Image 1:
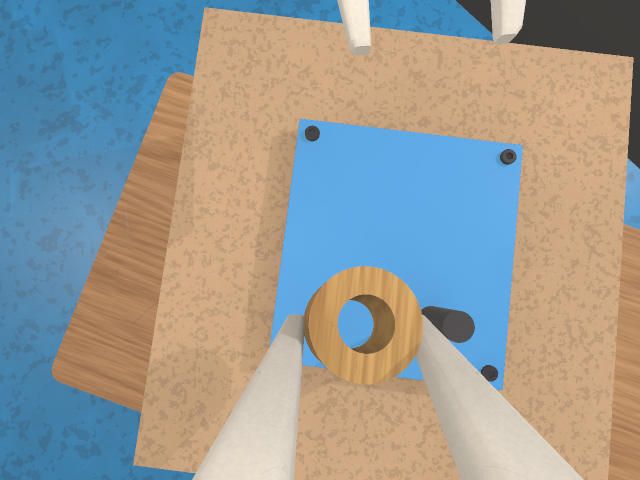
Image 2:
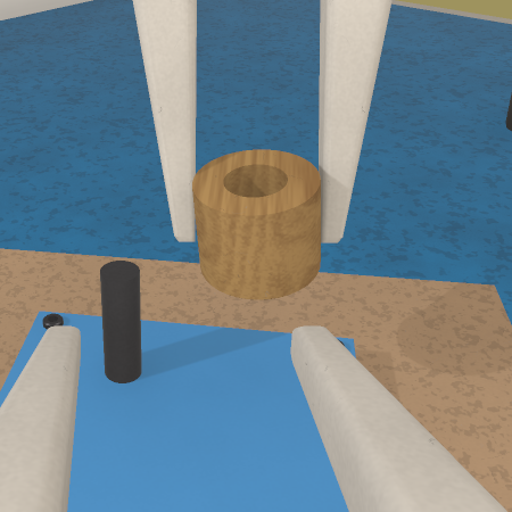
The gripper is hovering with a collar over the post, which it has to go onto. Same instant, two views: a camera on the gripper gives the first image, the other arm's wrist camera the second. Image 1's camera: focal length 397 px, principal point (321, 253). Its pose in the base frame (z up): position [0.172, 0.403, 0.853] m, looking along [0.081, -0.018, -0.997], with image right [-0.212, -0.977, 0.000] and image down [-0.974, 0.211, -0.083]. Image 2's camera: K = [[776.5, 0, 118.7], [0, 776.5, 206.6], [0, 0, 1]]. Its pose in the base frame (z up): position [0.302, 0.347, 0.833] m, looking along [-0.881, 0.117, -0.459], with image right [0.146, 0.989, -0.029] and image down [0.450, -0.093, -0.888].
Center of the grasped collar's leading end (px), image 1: (350, 323)
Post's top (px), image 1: (458, 326)
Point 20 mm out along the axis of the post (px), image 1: (488, 335)
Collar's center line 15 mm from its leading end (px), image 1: (360, 323)
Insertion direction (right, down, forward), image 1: [0.00, 0.08, 1.00]
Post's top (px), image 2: (119, 270)
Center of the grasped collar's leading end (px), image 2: (259, 262)
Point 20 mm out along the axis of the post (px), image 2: (117, 192)
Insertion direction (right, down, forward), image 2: [0.03, 0.89, 0.46]
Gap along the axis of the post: 3 mm
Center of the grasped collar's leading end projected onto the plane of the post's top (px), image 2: (258, 274)
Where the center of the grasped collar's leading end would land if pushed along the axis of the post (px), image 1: (349, 322)

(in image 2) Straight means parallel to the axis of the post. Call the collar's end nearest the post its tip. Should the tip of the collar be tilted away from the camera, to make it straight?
No

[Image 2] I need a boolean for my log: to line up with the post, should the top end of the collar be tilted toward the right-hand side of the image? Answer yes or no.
yes

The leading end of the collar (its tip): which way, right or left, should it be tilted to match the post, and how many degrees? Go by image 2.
Left, 6°
